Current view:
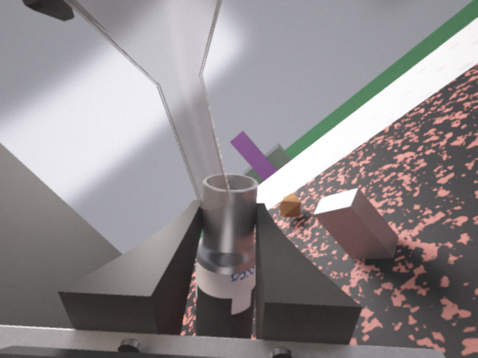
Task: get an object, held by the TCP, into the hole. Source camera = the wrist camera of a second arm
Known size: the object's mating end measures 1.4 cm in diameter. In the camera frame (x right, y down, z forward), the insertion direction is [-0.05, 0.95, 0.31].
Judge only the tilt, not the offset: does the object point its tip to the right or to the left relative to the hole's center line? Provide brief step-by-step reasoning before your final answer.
Tip at (215, 201)
50 mm back along its center line: (169, 46)
If it were straight, that would be at (220, 41)
The difference has a component of 50.8 px to the left
At about 3.51 px/mm, that's 50.8 / 3.51 = 14.5 mm
Its rear end leans asin(14.5 / 50) = 17° that way, so its tip points to the right
Answer: right
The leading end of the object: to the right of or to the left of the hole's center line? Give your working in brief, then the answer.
Tip at (215, 201), hole at (230, 181)
Gap along the axis ≈ 2.3 mm
Pushed straight in, it lands at (215, 208)
Its miss has a component of 13.9 px to the left
Scale that way ≈ 2.47 px/mm
Offset = 13.9 / 2.47 = 5.6 mm
Answer: left
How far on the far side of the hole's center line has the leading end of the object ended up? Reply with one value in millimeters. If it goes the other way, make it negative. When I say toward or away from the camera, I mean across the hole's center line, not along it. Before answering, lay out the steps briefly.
Tip at (215, 201), hole at (230, 181)
Gap along the axis ≈ 2.3 mm
Pushed straight in, it lands at (215, 208)
Its miss has a component of 26.4 px nearer to the camera
Scale that way ≈ 0.88 px/mm
Offset = 26.4 / 0.88 = 30.0 mm
Answer: -30.0
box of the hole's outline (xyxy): [206, 174, 255, 190]
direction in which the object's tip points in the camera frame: [0.24, 0.92, 0.31]
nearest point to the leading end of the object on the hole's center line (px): (231, 176)
